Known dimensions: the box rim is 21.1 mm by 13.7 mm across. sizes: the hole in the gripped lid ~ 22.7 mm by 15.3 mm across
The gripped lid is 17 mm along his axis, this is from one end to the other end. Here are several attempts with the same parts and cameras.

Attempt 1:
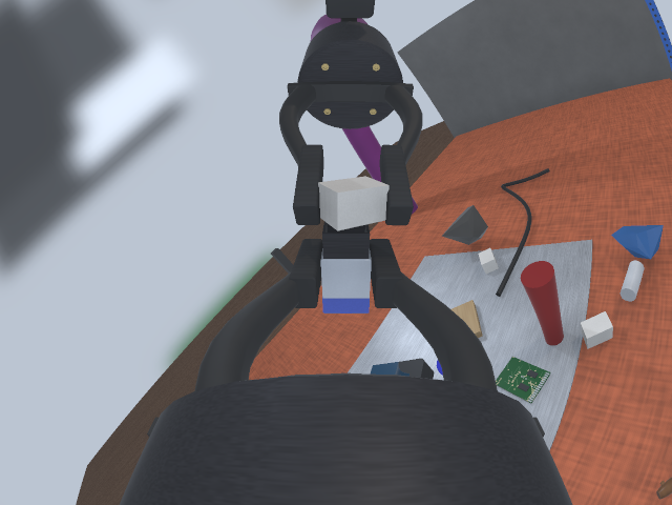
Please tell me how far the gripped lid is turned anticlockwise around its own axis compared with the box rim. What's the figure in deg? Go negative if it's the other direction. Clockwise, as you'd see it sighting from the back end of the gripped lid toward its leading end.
30

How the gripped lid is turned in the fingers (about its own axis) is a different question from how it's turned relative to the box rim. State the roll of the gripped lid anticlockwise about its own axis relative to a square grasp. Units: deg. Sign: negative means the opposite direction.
30

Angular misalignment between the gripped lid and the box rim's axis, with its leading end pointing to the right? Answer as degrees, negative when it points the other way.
-1

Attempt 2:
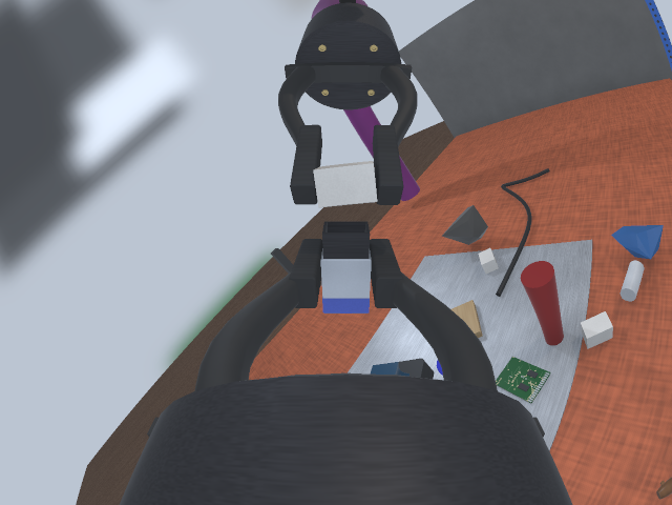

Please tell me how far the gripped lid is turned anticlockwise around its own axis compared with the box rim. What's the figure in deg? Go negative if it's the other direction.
-4

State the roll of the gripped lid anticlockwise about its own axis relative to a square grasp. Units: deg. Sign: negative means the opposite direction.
-3

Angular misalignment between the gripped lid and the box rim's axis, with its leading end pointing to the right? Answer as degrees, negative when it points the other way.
7

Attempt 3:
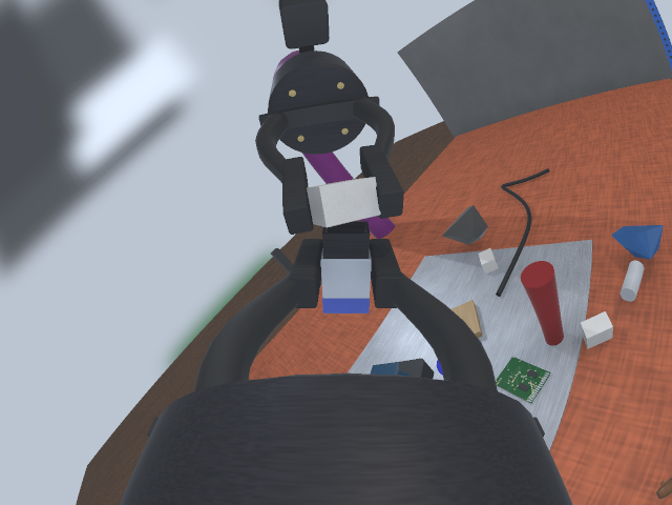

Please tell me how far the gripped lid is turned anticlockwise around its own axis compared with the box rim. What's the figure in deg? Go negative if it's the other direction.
26

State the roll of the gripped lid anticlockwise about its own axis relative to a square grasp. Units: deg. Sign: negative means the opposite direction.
20

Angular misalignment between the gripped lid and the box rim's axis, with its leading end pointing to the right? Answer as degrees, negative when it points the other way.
9

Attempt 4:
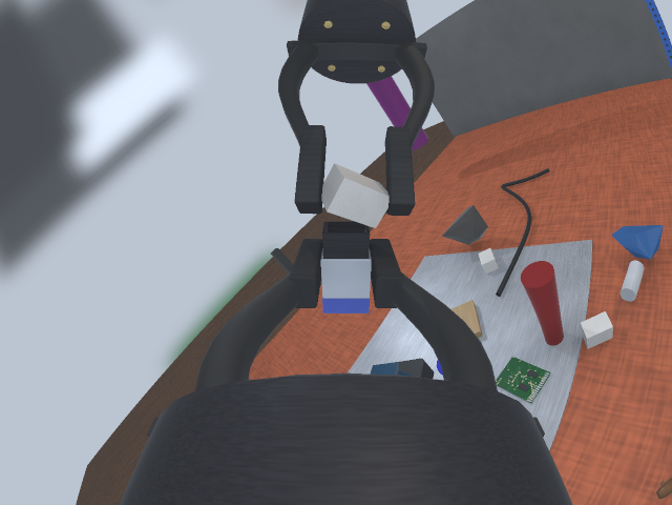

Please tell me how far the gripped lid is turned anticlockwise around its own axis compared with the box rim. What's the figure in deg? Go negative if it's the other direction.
17

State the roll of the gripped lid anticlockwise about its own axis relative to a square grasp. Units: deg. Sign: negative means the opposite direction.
19

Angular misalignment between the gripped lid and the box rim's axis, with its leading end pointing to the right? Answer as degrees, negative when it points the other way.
-27

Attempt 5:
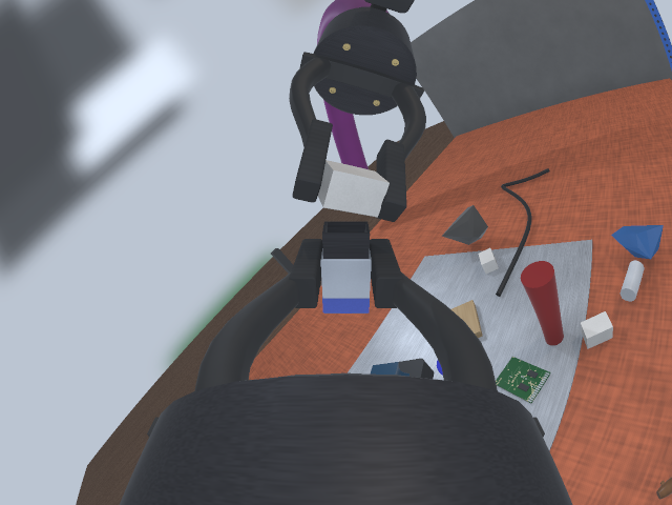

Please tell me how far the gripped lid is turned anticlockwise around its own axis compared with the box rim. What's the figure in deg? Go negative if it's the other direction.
15

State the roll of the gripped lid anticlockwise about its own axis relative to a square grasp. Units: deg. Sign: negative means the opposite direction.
10

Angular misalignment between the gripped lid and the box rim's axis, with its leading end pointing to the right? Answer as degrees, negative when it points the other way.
-16

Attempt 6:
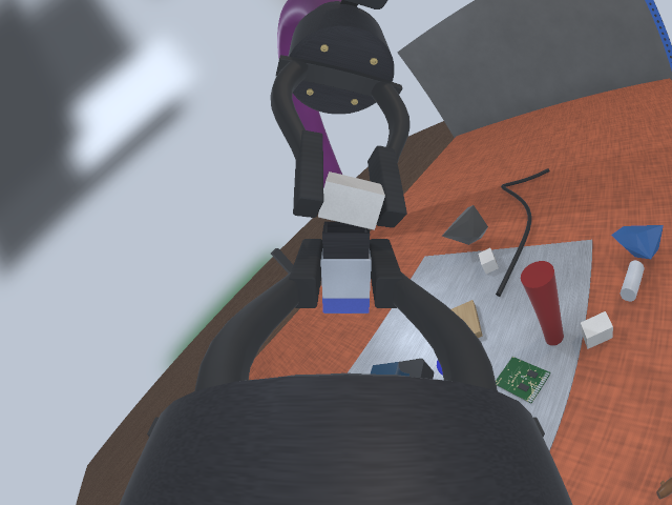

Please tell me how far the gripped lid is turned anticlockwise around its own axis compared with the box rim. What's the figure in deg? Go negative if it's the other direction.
-1

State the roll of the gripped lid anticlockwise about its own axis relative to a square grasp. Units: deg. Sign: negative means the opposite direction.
-15

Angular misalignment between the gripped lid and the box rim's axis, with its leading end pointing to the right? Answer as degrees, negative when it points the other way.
-14

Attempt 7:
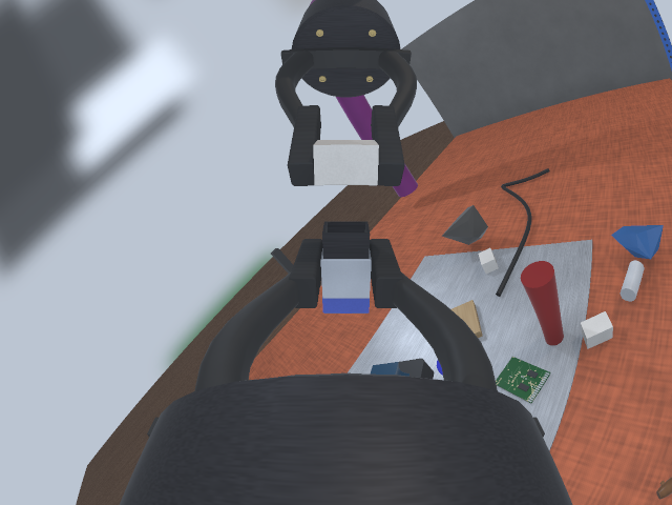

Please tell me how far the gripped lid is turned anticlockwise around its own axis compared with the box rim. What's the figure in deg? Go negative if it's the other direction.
0

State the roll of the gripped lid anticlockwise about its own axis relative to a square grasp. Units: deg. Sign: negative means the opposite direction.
0

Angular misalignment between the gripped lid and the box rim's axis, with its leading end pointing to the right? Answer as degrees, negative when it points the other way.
0

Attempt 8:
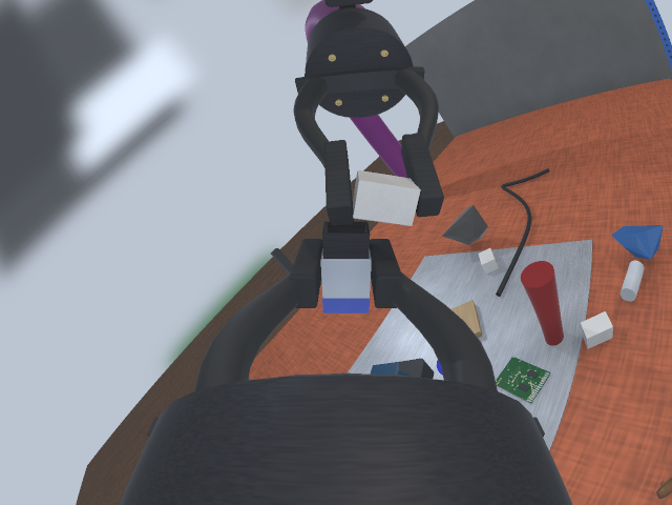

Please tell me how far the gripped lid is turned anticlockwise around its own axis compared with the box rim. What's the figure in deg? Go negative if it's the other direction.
0

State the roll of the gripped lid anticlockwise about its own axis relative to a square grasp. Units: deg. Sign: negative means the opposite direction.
0

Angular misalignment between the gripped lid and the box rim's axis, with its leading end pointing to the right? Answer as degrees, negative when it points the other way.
-8
